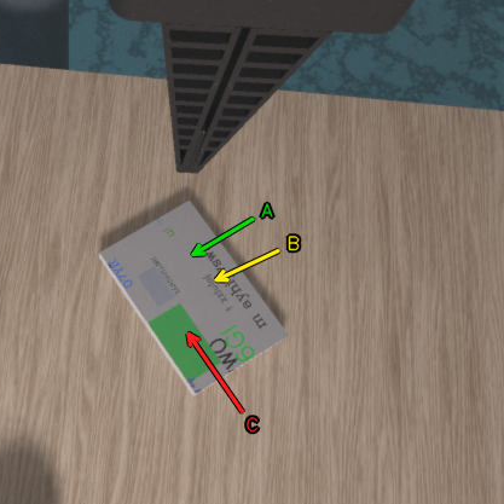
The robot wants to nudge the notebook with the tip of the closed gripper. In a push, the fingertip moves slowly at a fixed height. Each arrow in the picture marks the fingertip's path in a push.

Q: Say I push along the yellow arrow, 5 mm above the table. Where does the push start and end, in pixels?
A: From [278, 250] to [216, 279]

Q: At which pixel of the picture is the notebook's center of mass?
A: [191, 295]

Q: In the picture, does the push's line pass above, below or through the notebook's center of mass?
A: Through it

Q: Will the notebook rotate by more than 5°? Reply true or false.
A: false
